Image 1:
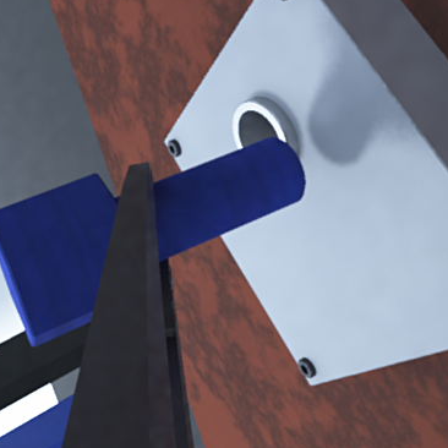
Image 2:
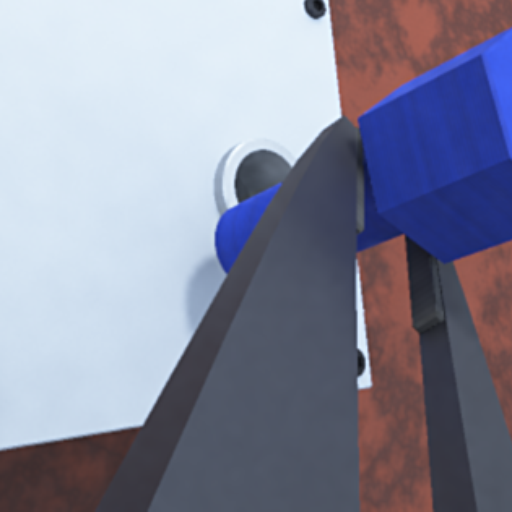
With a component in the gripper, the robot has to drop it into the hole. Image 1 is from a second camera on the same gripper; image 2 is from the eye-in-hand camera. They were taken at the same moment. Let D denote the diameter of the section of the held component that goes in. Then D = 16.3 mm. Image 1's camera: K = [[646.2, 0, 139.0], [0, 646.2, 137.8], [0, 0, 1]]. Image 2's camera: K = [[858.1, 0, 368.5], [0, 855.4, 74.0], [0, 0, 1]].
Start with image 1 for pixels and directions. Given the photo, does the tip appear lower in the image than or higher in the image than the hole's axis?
lower
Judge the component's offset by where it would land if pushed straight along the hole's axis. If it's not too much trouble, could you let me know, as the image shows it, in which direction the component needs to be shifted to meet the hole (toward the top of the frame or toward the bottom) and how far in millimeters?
Toward the top of the frame, 8.9 mm
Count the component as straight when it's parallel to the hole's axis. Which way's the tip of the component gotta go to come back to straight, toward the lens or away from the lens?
Away
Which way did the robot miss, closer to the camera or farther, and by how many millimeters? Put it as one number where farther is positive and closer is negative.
-15.5 mm
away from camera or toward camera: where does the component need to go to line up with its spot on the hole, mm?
away from camera, 15.5 mm
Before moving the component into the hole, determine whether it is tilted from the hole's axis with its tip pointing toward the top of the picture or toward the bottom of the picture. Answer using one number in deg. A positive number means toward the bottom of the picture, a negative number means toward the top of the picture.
3
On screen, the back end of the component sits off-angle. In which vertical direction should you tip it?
Down
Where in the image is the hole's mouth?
[259, 140]
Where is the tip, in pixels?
[286, 167]
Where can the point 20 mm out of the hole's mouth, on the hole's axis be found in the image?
[197, 168]
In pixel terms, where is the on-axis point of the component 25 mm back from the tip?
[193, 206]
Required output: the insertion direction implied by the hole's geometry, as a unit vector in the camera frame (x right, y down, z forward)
[0.84, -0.34, 0.43]
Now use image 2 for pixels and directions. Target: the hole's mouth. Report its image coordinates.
[268, 189]
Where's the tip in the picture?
[245, 248]
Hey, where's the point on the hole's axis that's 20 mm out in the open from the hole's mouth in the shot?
[331, 167]
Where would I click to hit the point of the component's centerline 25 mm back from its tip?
[339, 207]
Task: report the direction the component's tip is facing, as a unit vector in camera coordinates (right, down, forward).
[-0.72, 0.40, 0.57]
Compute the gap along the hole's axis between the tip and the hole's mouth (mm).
7.1
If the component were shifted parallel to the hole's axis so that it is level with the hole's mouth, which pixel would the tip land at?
[224, 254]
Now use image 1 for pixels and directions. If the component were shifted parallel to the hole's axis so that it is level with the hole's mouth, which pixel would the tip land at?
[308, 157]
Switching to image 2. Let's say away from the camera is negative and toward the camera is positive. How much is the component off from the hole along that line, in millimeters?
+14.9 mm
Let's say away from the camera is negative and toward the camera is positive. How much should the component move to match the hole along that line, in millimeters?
-14.9 mm
